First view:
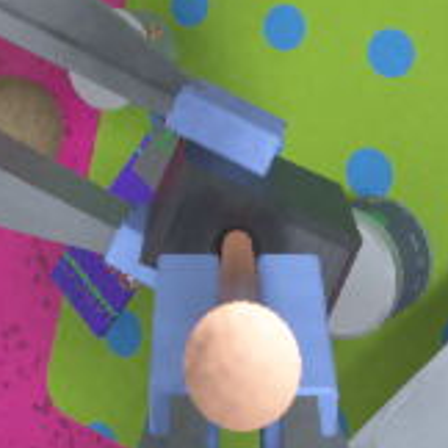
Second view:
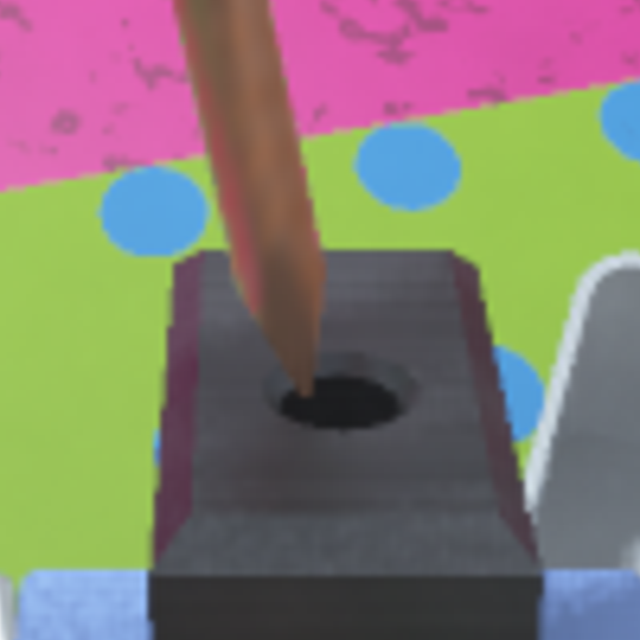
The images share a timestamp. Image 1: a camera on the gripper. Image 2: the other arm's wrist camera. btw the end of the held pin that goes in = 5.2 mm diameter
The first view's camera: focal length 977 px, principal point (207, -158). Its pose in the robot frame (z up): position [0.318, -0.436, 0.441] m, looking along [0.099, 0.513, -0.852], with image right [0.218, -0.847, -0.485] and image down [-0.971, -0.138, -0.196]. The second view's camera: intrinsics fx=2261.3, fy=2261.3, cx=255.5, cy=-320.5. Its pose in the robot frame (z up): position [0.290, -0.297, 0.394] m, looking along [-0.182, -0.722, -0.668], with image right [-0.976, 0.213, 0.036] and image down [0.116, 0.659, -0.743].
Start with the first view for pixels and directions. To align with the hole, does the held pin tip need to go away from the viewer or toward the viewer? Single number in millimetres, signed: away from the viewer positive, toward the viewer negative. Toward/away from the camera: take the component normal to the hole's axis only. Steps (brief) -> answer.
The first view: tip at (237, 239), hole at (236, 251)
The second view: tip at (306, 393), hole at (340, 389)
Let g be the gap along the axis, d the offset away from the first view's camera, and s the offset to the right in the first view
s ≈ 0.2 mm
In the first view it looks -1.9 mm out along the axis: 0.36 g + 0.93 d = -1.9
In the second view it looks -0.2 mm out along the axis: 0.88 g + 0.24 d + 0.42 s = -0.2
Solving: g = 0.3 mm, d = -2.1 mm
Final answer: 2.1

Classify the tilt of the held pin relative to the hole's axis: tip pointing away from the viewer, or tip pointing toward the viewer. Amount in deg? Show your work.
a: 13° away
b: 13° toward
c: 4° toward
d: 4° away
If it were straight, the held pin would be seen about 21° from end-on
It's seen about 8° from end-on
Its back end leans 21 - 8 = 13° toward the viewer, so its tip points away from the viewer
Final answer: a
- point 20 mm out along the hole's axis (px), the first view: (239, 302)
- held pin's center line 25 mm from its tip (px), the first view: (238, 265)
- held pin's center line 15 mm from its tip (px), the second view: (255, 161)
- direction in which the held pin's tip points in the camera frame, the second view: [0.19, 0.94, 0.29]
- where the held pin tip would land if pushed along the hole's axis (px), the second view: (306, 396)
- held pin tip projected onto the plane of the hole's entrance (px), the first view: (237, 239)

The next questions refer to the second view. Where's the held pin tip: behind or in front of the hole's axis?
in front

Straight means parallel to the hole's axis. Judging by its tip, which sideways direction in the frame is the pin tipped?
Right

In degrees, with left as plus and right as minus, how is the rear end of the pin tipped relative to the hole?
+11°
